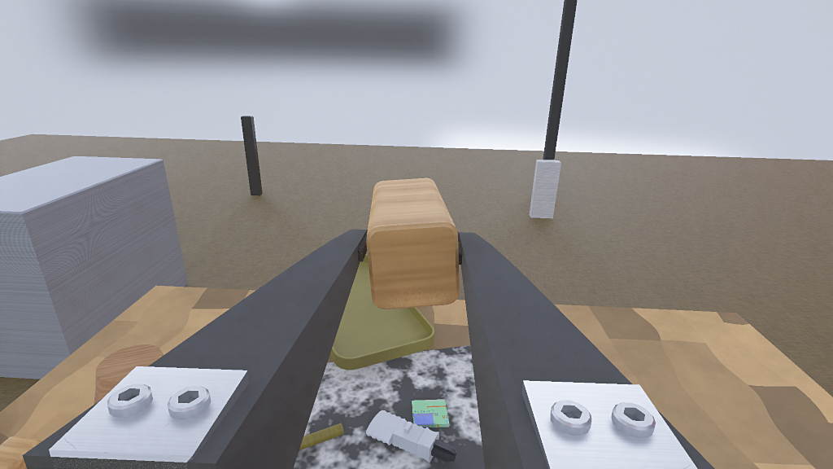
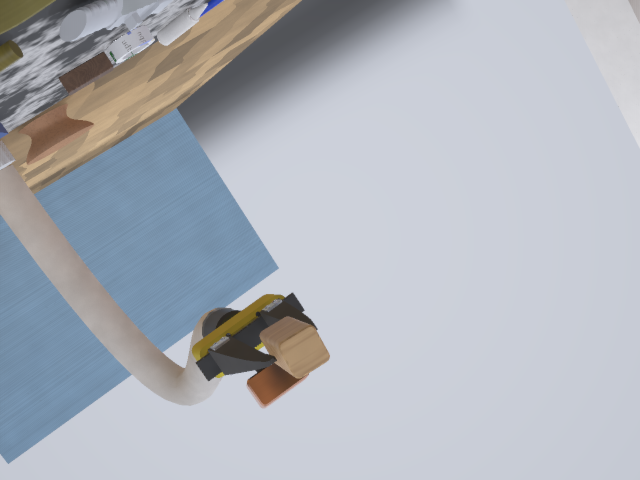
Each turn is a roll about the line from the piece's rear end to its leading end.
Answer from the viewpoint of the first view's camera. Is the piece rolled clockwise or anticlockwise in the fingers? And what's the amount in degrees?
anticlockwise, 4°

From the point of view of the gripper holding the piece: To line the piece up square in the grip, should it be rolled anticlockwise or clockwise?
clockwise

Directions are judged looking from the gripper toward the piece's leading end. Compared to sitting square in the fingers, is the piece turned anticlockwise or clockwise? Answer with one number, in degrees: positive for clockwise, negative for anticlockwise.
-4

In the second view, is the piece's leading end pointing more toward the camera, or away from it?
toward

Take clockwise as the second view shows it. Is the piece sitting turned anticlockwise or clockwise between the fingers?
clockwise
